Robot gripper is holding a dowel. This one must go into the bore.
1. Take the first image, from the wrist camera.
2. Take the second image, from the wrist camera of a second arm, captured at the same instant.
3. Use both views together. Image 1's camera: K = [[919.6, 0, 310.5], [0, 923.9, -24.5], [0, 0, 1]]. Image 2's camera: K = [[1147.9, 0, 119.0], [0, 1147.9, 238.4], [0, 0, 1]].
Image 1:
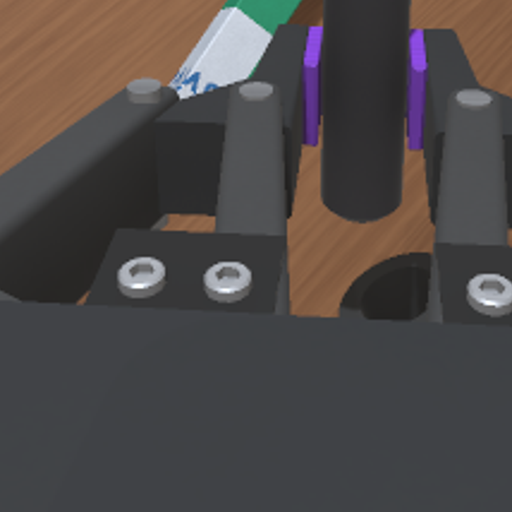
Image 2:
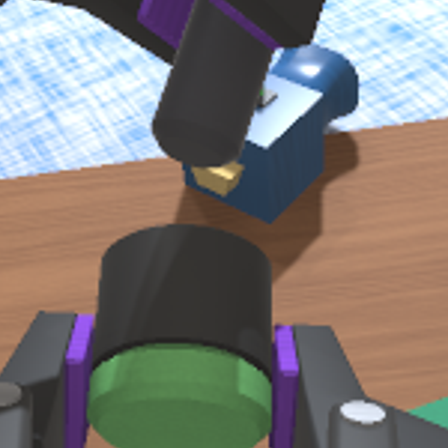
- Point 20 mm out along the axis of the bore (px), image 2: [191, 152]
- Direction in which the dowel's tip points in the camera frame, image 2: [-0.32, 0.91, -0.27]

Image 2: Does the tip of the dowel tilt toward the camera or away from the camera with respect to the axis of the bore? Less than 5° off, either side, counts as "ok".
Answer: Away

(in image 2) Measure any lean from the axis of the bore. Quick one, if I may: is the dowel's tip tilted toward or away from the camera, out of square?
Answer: Away

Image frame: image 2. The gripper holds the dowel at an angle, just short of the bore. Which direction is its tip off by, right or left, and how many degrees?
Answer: Left, 15 degrees
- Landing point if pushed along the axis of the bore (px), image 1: [398, 295]
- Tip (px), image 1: [361, 205]
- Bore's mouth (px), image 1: [398, 295]
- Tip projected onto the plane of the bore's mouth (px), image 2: [185, 269]
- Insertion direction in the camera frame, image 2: [-0.07, 0.84, -0.53]
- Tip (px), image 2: [190, 153]

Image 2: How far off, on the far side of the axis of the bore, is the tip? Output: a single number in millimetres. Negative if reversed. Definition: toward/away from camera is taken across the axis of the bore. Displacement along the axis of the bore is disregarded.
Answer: 0
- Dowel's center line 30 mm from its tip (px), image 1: [365, 45]
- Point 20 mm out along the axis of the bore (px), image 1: [361, 204]
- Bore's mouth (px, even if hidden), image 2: [186, 269]

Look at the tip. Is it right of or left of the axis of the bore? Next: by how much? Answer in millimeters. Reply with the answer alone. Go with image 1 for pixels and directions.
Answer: 0 mm
